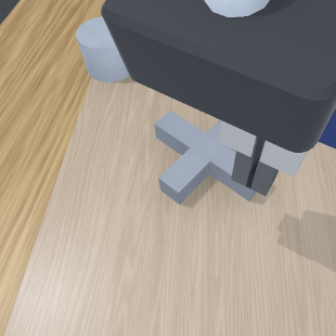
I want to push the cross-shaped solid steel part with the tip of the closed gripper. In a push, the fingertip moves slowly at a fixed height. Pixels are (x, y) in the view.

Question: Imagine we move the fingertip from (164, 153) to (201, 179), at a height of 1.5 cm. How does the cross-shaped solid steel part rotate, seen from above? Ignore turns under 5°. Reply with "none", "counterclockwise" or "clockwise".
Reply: counterclockwise
